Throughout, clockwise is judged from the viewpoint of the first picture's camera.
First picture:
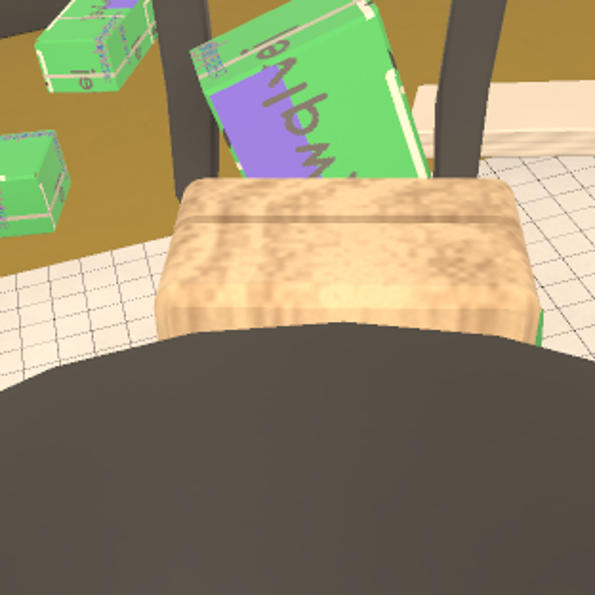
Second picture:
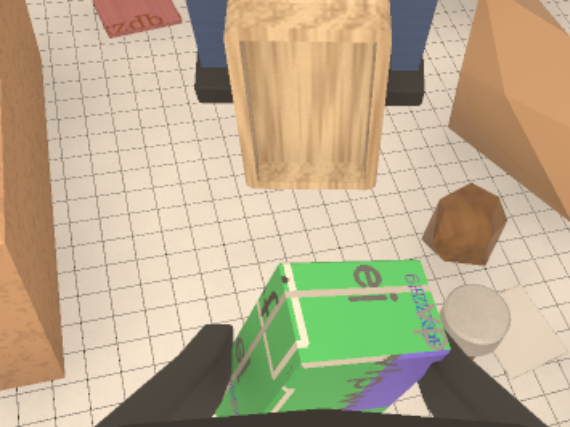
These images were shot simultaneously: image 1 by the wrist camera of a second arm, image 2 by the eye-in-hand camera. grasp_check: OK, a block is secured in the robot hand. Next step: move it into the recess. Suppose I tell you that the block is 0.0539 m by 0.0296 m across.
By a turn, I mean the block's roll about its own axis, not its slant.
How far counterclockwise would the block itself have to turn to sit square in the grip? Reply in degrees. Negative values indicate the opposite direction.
-20
